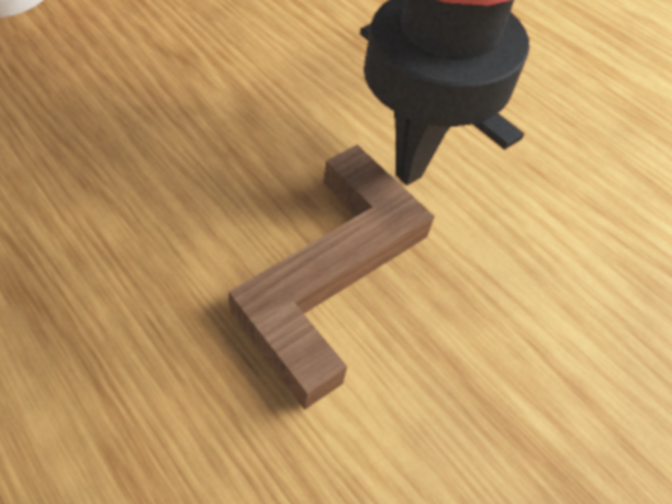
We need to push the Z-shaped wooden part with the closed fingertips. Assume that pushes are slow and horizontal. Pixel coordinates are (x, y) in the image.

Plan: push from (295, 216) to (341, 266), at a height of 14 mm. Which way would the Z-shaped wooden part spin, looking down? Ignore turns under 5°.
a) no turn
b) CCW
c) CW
a
